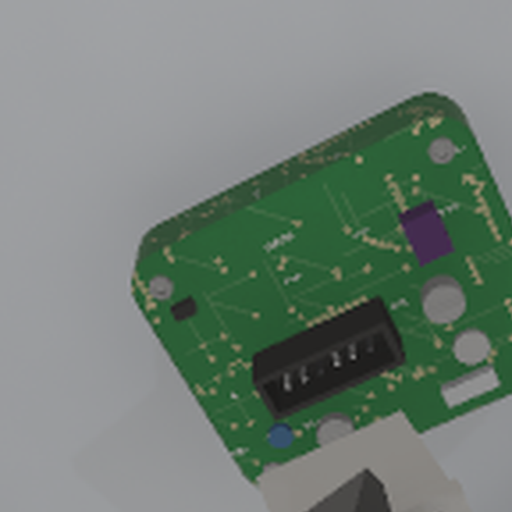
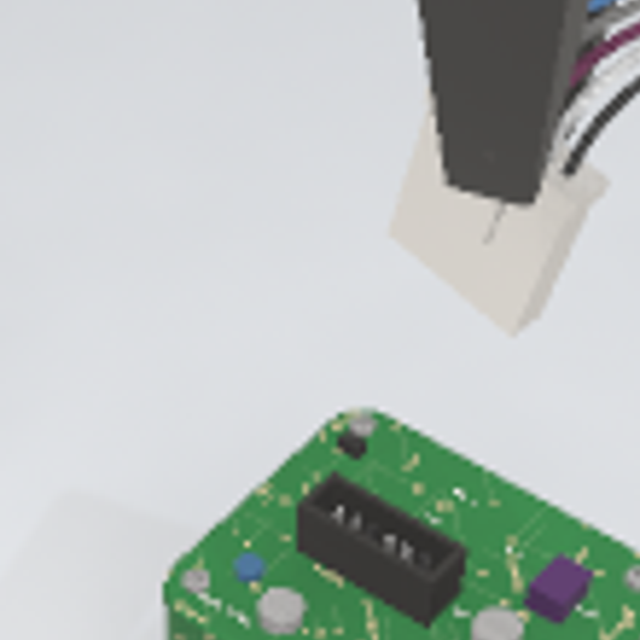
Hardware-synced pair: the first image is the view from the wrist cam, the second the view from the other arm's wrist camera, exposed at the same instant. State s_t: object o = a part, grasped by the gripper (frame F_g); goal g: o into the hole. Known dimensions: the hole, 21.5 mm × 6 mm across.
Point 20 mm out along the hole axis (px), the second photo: [391, 423]

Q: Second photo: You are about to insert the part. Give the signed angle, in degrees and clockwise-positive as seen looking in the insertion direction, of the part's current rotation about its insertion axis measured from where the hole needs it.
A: +5.5°

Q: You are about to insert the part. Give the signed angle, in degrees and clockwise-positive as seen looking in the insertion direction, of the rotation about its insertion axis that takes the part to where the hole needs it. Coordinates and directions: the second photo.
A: -5.5°
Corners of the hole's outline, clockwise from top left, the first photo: [261, 385], [381, 330], [396, 360], [278, 413]
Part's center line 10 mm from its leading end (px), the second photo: [485, 217]

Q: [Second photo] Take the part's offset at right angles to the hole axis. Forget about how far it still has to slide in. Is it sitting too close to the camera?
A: No
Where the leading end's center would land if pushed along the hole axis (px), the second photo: [432, 500]
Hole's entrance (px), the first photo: [329, 373]
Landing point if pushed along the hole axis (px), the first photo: [322, 324]
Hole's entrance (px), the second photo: [382, 525]

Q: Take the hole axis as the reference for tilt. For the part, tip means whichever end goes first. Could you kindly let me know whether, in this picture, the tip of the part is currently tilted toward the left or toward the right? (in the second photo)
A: The tip is tilted toward the left.

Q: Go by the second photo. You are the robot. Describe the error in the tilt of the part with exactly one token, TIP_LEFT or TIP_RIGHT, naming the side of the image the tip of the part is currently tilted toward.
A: TIP_LEFT
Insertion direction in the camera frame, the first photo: [0.00, -0.51, 0.86]
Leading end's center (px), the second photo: [462, 276]

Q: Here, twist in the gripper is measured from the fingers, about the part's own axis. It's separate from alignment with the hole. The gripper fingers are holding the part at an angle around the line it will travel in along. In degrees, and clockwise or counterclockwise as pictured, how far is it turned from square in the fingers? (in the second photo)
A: 19.7 degrees, clockwise
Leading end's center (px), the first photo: [335, 459]

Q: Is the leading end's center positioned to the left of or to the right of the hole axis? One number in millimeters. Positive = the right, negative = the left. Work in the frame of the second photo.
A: 6.7
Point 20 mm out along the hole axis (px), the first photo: [335, 436]
